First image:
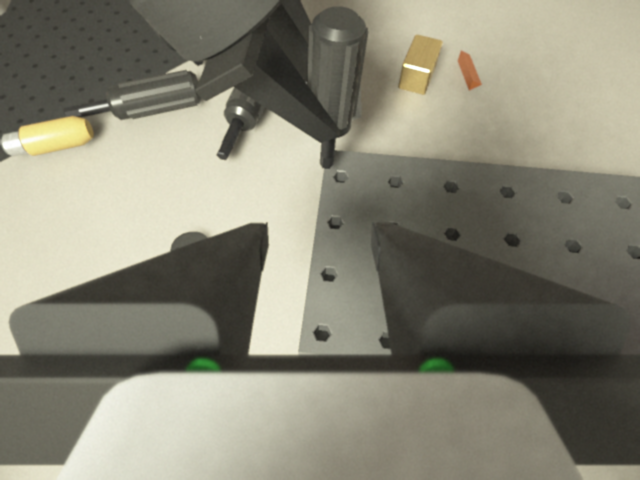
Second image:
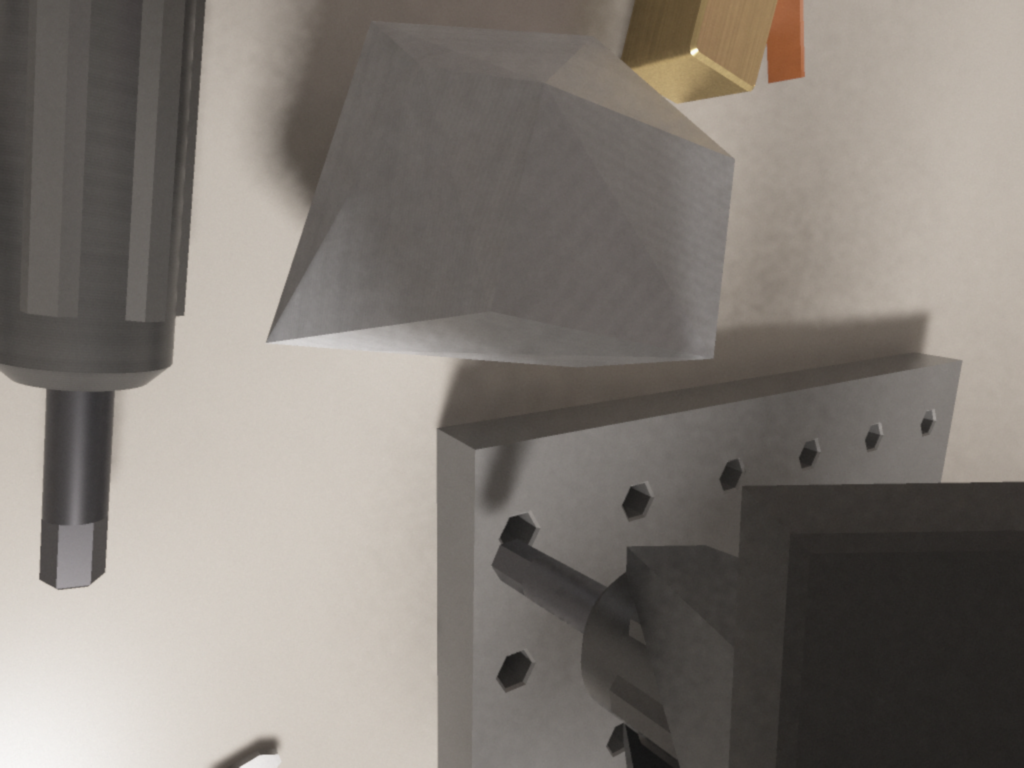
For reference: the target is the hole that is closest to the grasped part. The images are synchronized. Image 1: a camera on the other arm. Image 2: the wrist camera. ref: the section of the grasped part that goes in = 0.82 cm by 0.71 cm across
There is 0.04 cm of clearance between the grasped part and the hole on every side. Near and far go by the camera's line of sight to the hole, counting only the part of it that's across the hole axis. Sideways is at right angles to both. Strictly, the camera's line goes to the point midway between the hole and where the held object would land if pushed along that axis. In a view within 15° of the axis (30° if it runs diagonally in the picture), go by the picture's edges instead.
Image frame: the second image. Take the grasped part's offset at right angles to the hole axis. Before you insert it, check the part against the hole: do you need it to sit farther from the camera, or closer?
Farther

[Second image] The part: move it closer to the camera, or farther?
Farther

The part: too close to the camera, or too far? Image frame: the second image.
Too close

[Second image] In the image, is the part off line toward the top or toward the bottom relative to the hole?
Toward the bottom

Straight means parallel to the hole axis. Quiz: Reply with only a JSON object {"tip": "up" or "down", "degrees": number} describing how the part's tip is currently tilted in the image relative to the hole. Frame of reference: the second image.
{"tip": "down", "degrees": 5}

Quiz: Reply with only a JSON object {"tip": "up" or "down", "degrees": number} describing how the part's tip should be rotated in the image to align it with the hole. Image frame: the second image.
{"tip": "up", "degrees": 5}
